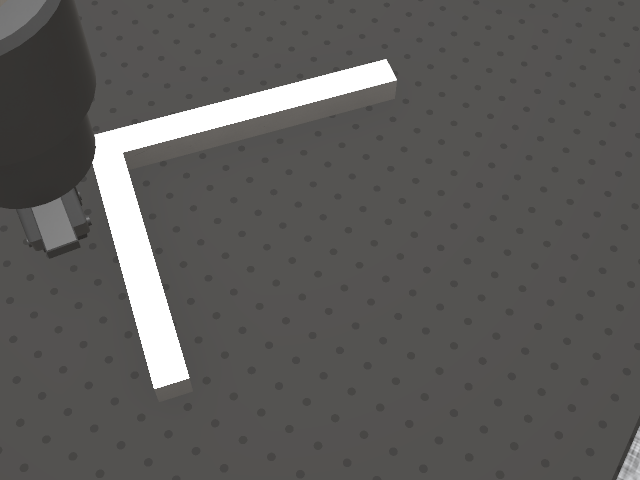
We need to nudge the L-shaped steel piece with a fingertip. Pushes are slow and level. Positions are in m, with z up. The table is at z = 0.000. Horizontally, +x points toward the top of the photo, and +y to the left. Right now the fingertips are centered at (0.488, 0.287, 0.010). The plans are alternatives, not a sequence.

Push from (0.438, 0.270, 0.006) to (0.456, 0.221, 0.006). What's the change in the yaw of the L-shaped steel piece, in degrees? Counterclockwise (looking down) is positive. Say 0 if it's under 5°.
18

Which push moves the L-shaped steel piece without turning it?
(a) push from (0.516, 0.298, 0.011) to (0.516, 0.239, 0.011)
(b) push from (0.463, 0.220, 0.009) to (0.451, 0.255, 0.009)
(a)

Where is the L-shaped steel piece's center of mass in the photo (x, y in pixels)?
(201, 180)

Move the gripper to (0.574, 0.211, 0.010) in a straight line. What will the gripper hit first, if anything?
The L-shaped steel piece

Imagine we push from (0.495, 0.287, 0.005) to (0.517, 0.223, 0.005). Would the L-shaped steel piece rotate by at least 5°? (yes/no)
no

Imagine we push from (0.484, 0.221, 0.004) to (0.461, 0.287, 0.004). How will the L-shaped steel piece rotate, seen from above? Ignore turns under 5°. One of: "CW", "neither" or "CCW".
CW
